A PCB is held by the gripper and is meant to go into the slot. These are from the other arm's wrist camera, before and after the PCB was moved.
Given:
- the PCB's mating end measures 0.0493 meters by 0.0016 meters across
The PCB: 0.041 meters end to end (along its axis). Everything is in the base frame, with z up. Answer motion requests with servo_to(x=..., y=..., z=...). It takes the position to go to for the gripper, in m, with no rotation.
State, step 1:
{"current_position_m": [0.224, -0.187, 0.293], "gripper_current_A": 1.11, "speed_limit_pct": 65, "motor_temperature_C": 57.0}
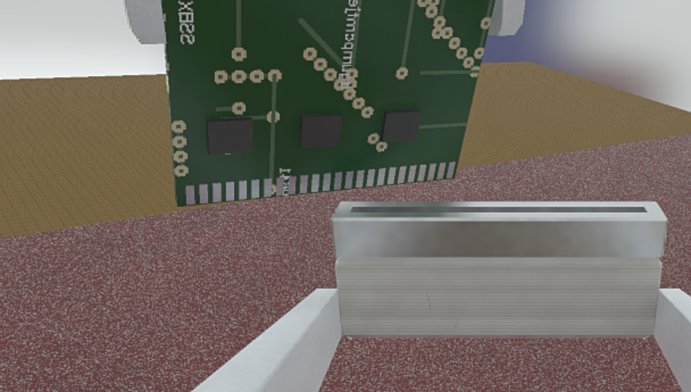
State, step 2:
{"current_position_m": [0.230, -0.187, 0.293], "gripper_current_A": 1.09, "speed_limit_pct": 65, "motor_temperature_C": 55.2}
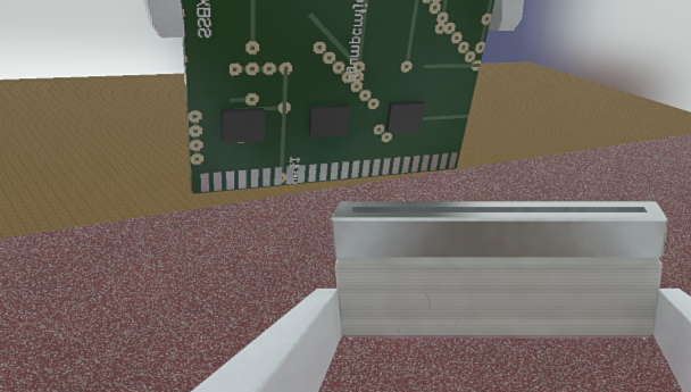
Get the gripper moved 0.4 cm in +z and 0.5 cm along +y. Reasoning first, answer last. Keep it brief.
Now at [0.230, -0.187, 0.293]
Move by [0.000, 0.005, 0.004]
x: 0.230 + 0.000 = 0.230
y: -0.187 + 0.005 = -0.182
z: 0.293 + 0.004 = 0.297
Answer: servo_to(x=0.230, y=-0.182, z=0.297)
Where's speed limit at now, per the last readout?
65%
